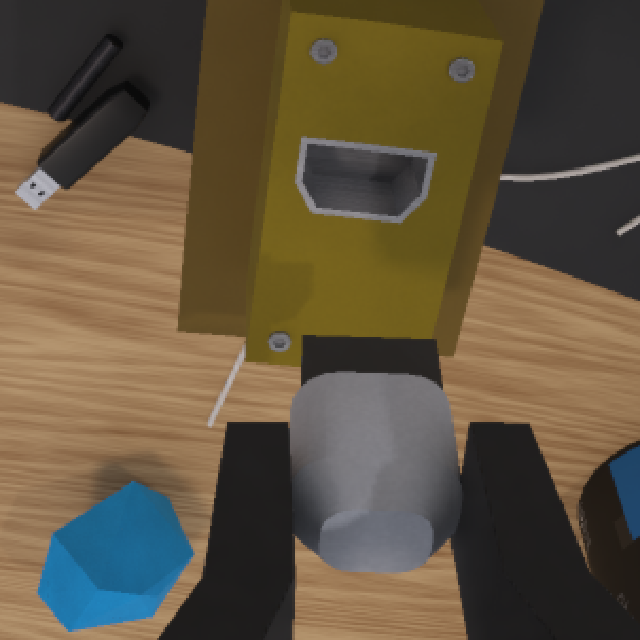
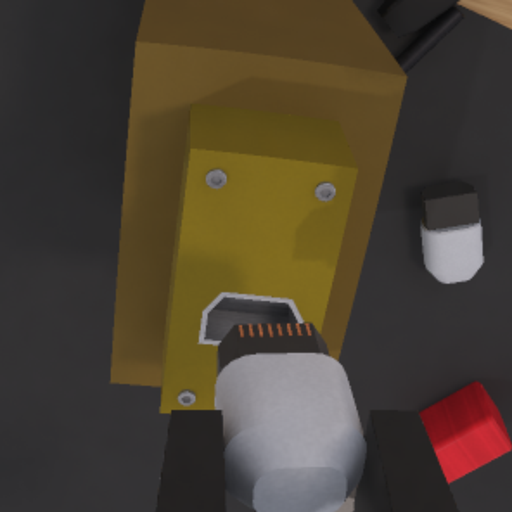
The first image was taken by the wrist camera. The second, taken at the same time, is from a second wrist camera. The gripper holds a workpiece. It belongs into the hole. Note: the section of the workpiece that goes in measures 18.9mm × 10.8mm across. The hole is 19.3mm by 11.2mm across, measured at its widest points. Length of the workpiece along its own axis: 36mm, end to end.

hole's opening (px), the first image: (363, 181)
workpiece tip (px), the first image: (366, 367)
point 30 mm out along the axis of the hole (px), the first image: (381, 279)
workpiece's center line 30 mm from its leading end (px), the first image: (374, 510)
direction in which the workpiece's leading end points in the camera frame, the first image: [0.05, -0.67, 0.74]
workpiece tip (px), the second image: (271, 348)
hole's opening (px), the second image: (252, 322)
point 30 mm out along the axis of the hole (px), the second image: (261, 412)
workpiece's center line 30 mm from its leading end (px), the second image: (295, 467)
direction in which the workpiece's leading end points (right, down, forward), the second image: [-0.05, -0.69, 0.72]
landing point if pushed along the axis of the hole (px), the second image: (260, 262)
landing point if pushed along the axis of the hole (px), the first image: (351, 259)
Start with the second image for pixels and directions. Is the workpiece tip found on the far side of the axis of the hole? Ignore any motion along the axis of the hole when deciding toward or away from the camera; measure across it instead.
no
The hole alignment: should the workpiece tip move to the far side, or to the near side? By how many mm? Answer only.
far side, 14.3 mm
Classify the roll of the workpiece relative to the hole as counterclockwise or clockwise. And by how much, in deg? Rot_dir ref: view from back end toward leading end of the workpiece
counterclockwise, 6°
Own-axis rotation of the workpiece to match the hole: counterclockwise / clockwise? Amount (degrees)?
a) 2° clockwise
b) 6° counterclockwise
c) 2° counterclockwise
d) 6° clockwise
d
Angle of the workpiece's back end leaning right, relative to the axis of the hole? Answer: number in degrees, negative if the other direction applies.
3
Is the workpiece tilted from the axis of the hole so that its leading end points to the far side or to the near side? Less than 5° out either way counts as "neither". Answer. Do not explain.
neither
